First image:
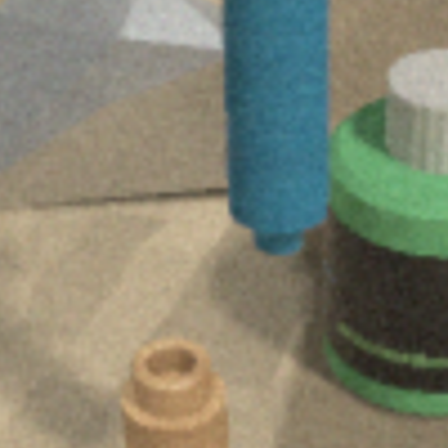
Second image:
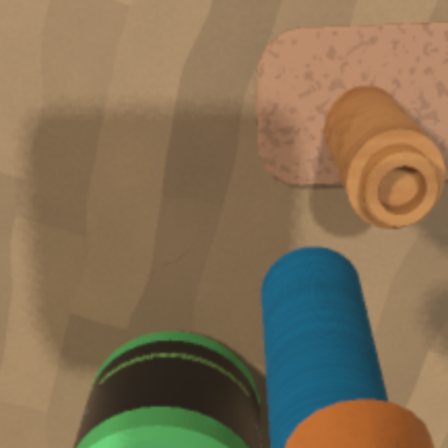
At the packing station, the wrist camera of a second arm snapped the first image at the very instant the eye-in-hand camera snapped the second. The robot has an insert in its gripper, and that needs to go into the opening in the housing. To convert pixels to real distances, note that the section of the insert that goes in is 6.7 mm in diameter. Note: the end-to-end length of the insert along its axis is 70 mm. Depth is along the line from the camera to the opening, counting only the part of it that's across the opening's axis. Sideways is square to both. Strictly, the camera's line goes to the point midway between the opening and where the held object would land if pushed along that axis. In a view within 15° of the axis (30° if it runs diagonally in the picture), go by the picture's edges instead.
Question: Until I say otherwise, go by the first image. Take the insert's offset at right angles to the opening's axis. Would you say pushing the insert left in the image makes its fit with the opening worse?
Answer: No
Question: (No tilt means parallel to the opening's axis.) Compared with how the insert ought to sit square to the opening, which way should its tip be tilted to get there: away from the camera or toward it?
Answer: Away from the camera
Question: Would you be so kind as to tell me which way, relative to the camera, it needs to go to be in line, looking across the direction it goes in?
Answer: Toward the camera
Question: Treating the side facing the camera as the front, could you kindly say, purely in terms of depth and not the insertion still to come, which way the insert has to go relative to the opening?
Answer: Toward the front
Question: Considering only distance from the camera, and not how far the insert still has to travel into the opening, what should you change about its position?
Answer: Move it closer to the camera
